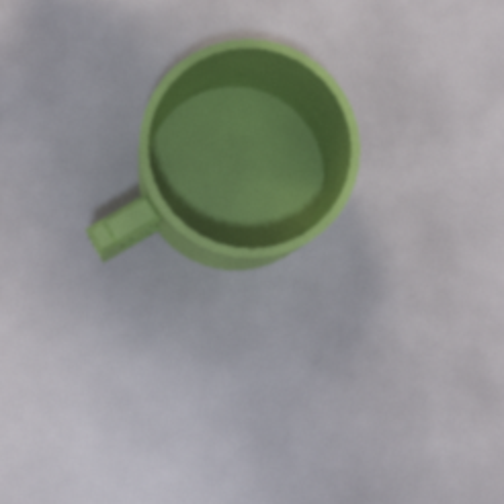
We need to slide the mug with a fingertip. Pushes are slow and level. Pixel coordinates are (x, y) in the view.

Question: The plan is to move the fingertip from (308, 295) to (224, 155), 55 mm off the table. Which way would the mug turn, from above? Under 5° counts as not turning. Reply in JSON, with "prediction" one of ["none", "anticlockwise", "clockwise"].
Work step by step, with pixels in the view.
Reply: In the view, it goes mostly up.
The center of mass is at (228, 170). Projected to the push's height, it's at (232, 162).
The push's line passes through the center of mass.
Pushing up, through the center of mass, slides it with almost no turn.
Answer: {"prediction": "none"}
